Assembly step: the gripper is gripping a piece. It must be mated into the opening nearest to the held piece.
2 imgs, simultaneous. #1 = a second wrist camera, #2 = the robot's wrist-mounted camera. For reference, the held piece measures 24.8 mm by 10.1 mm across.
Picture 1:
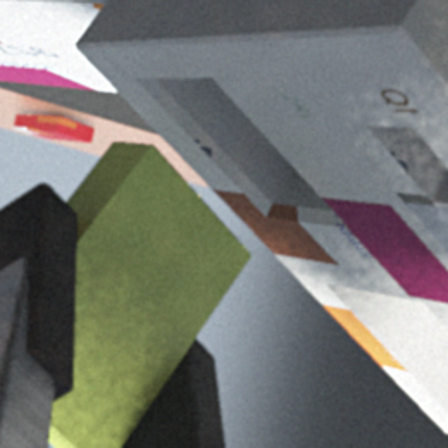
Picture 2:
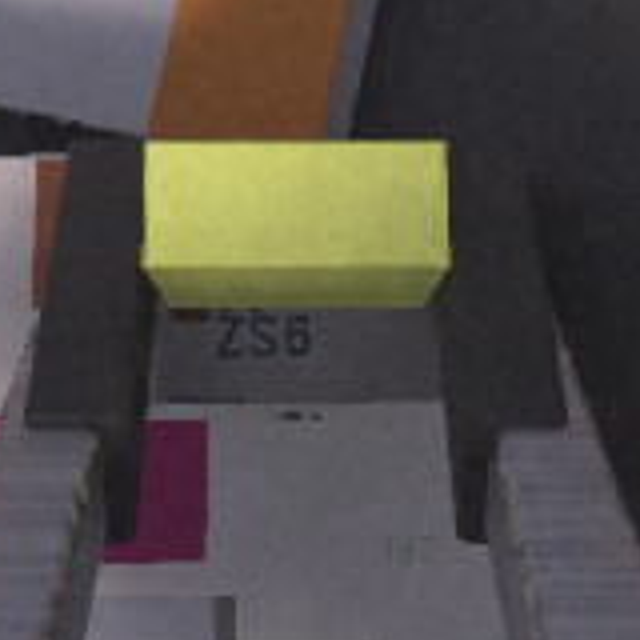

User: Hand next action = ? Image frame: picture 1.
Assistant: Swing the piece's tail end 2.3° right, pivoting on its tip. Shift the piece 3.4 mm right and 5.0 mm to the near side. Then guide it straight in.
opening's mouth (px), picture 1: [241, 153]
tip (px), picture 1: [184, 196]
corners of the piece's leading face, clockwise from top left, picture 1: [114, 139], [153, 142], [253, 254], [211, 245]
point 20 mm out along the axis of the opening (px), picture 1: [168, 263]
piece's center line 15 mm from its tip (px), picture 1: [125, 276]
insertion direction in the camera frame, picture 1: [0.55, -0.74, 0.38]
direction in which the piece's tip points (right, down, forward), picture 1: [0.59, -0.72, 0.38]
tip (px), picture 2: [295, 257]
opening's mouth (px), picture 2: [297, 325]
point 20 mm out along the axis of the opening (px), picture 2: [289, 310]
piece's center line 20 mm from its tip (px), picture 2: [295, 231]
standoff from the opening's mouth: 8.9 mm
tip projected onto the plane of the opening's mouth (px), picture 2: [299, 266]
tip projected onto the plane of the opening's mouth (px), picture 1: [215, 150]
